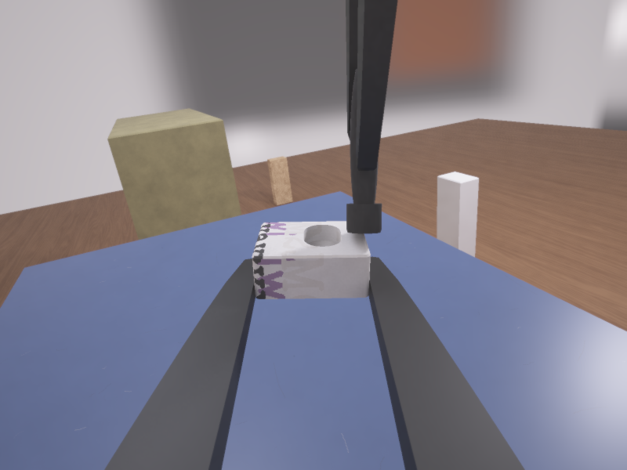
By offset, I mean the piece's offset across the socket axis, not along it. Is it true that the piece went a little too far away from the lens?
No
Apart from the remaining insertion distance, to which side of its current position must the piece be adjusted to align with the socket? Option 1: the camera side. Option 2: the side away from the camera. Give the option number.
2
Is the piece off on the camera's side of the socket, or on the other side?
the camera's side
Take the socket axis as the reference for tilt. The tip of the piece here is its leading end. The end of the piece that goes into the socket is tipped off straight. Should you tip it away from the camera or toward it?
away
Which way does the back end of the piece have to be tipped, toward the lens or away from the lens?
Toward the lens
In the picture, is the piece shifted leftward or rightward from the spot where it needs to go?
It's shifted rightward.
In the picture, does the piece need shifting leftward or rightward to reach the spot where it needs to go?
It needs shifting leftward.
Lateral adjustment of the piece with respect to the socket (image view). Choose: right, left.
Left
